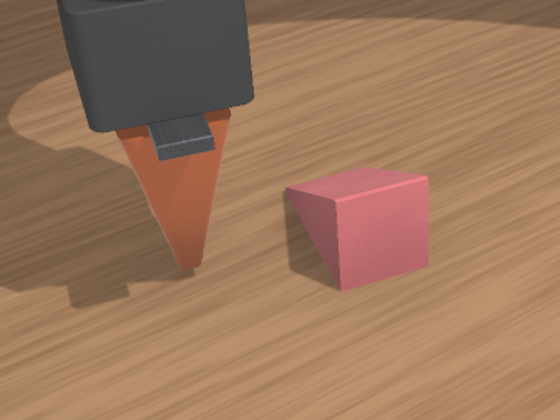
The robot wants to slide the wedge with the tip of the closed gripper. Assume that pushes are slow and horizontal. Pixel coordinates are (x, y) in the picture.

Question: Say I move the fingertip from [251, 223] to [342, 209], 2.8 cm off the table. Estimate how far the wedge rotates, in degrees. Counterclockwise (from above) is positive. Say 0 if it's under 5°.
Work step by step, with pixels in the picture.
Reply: In the picture, it goes mostly right.
The center of mass is at [361, 213]. Projected to the push's height, it's at [360, 188].
The push's line passes below the center of mass.
Pushing right, below the center of mass, turns it counterclockwise.
Answer: 12
